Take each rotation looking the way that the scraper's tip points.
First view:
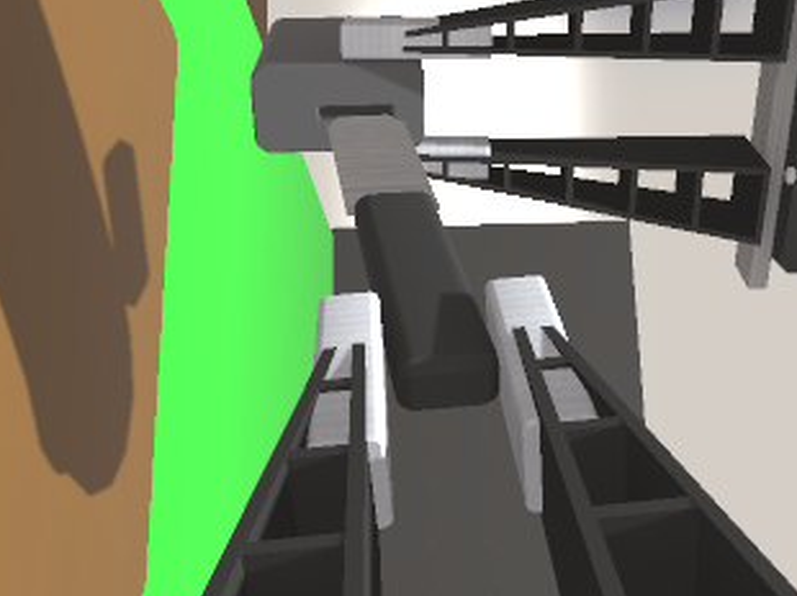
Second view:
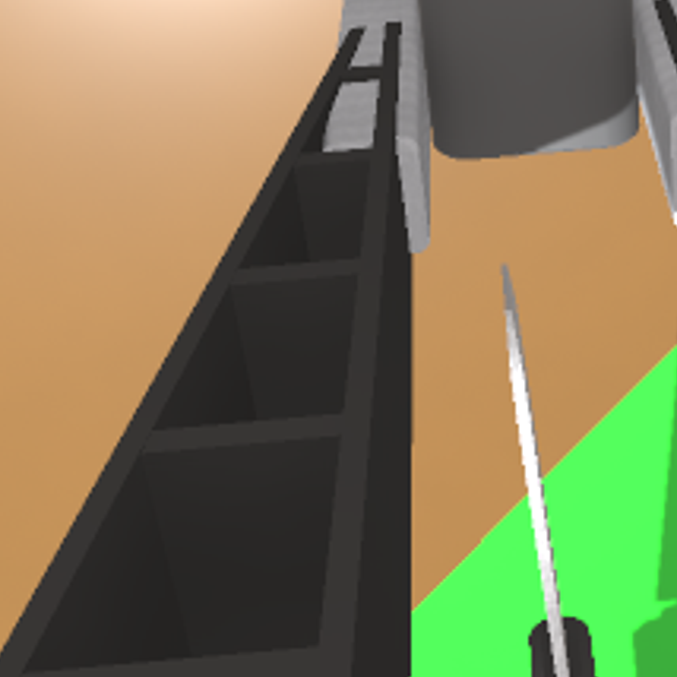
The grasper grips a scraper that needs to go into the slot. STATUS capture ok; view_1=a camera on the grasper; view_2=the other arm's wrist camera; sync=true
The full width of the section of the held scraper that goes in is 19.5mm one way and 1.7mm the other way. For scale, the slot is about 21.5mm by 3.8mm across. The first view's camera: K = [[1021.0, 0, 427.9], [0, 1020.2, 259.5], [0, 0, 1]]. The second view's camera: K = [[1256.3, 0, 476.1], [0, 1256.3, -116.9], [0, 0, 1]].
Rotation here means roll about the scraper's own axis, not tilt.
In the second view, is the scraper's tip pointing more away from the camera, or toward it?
toward

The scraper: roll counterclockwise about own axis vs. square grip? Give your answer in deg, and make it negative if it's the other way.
-5

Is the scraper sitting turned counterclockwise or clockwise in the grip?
clockwise
